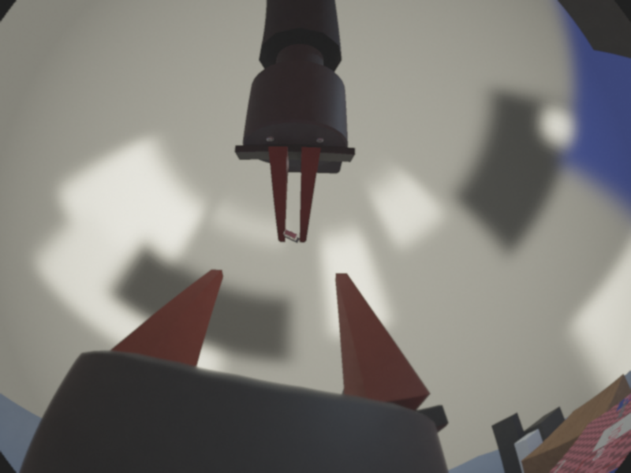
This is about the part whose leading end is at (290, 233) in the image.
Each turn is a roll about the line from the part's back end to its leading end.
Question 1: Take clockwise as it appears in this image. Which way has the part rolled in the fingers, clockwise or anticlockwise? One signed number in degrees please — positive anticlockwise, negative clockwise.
-24

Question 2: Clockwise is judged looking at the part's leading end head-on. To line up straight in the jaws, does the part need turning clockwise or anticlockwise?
Anticlockwise
